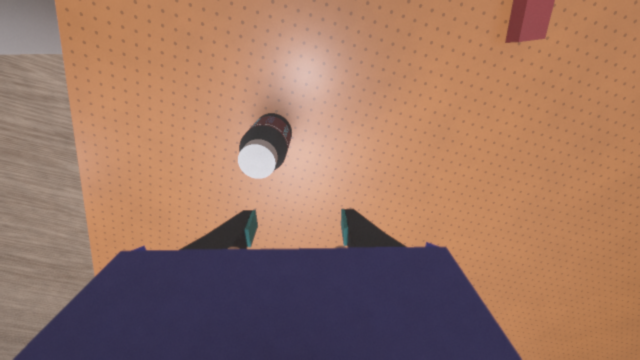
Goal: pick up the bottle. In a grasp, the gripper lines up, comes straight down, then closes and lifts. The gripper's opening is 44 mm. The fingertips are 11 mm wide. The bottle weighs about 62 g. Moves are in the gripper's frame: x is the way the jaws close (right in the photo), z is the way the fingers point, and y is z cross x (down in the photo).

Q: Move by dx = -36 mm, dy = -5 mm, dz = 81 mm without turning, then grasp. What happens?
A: It's held firmly, and lifts cleanly.
